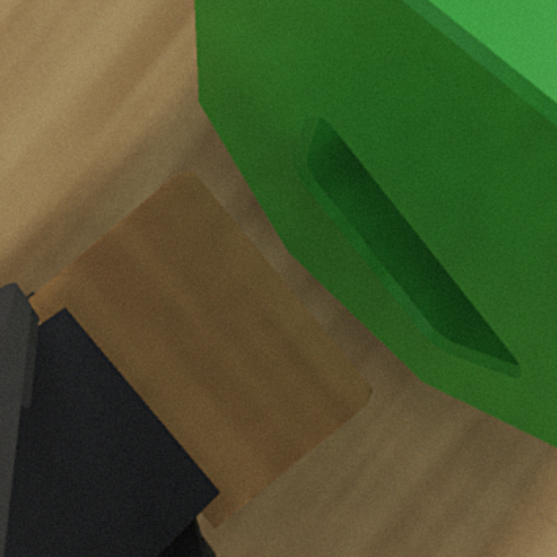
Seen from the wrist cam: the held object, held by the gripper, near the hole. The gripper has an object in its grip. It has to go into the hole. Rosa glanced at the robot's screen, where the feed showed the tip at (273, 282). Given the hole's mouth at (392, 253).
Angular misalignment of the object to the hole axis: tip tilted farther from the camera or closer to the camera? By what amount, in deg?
7 deg closer

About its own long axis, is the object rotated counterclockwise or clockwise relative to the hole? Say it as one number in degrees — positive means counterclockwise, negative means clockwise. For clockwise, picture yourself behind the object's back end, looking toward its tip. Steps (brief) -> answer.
Across its tip, its midline runs from (188, 179) to (358, 384)
Matched to the hole, that would run from (189, 179) to (355, 384)
So it's rolled about 3° counterclockwise
Answer: 3

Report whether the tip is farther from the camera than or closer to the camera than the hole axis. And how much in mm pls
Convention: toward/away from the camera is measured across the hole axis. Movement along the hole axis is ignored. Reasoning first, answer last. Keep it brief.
Tip at (273, 282), hole at (392, 253)
Gap along the axis ≈ 11.1 mm
Pushed straight in, it lands at (348, 218)
Its miss has a component of 9.6 px farther from the camera
Scale that way ≈ 3.55 px/mm
Offset = 9.6 / 3.55 = 2.7 mm
Answer: 2.7 mm farther

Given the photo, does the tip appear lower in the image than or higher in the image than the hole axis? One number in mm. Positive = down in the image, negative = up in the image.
-6.0
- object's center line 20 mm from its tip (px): (135, 398)
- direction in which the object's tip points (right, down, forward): [0.76, -0.64, -0.07]
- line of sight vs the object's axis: 81 deg
